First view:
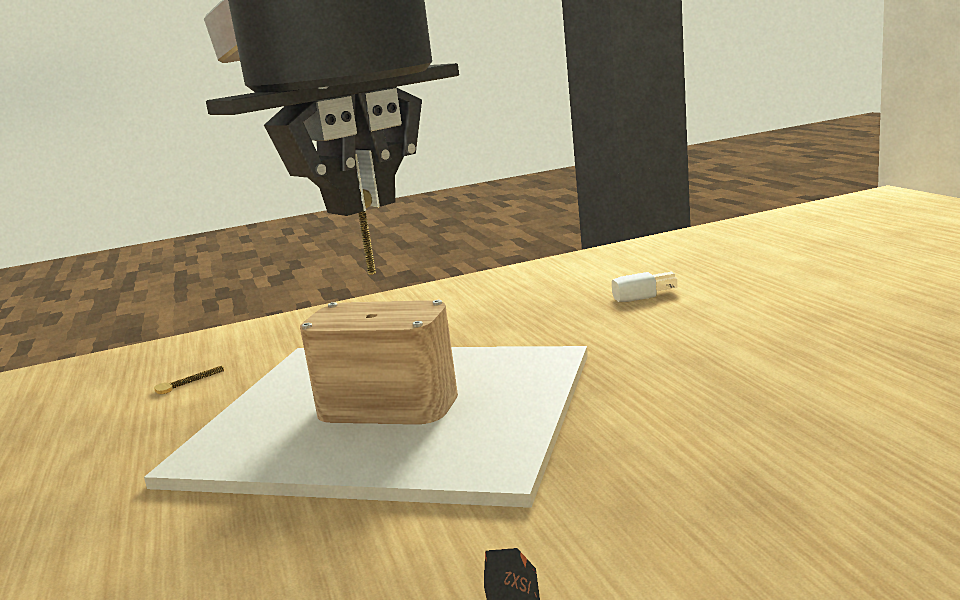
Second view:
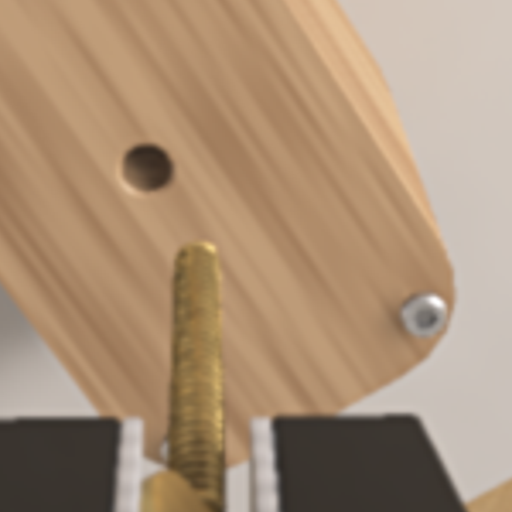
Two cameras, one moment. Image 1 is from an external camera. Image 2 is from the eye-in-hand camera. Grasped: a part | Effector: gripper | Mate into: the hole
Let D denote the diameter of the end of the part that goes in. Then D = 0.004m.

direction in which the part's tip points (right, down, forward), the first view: [0.12, 0.94, 0.31]
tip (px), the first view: [371, 273]
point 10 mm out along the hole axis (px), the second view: [142, 218]
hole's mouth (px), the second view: [146, 170]
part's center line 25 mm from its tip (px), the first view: [363, 222]

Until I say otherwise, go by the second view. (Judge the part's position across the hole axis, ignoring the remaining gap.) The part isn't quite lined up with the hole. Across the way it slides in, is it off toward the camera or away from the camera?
toward

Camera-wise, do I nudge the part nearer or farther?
farther
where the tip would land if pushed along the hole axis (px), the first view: [378, 312]
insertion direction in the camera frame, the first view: [0.12, 0.94, 0.31]

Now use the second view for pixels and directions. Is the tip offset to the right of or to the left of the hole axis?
right
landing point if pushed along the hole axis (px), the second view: [196, 159]
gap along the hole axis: 1.97 cm
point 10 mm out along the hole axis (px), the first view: [367, 296]
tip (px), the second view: [196, 260]
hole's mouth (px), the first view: [371, 315]
